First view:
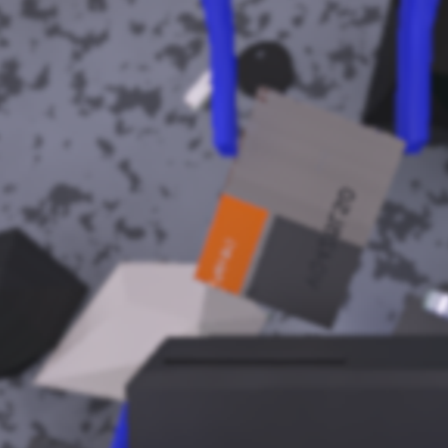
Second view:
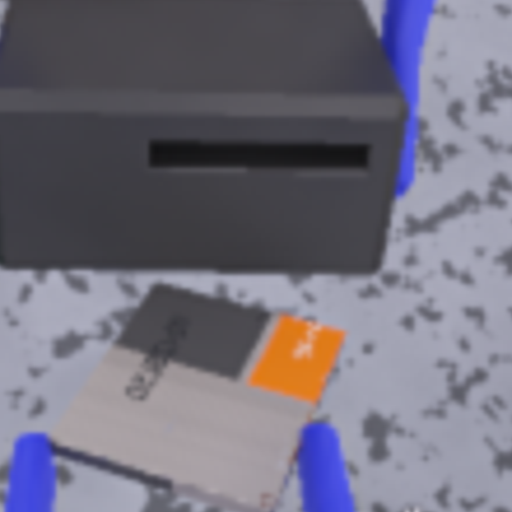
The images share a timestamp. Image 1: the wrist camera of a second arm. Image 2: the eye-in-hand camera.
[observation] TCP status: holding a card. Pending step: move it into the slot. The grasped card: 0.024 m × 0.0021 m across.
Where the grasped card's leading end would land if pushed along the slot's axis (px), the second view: [245, 290]
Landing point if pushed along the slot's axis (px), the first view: [263, 330]
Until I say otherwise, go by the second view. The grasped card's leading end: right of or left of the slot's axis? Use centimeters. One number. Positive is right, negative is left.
-0.39
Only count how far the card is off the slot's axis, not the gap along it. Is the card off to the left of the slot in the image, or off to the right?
It's off to the left.
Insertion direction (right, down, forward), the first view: [0.01, 0.98, 0.20]
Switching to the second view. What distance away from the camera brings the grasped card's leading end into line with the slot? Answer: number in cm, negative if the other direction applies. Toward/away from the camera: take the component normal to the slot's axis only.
-1.83
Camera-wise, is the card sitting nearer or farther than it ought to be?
farther
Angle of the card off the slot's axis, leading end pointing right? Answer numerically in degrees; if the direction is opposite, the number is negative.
20.6
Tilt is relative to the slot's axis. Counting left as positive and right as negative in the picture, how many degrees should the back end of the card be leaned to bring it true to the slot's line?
-20.6°
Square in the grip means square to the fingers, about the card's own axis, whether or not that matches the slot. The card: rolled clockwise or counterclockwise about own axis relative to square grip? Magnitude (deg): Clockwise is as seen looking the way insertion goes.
6.3° clockwise
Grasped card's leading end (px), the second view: [248, 311]
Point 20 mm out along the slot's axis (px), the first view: [250, 216]
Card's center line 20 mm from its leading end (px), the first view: [306, 187]
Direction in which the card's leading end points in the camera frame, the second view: [0.38, -0.52, 0.77]
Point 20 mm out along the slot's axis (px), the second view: [275, 251]
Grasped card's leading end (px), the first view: [262, 304]
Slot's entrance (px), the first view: [254, 360]
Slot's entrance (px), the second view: [258, 157]
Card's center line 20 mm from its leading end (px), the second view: [194, 409]
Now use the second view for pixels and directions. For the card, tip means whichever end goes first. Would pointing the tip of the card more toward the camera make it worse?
No
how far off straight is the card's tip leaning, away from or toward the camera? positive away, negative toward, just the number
+5.3°
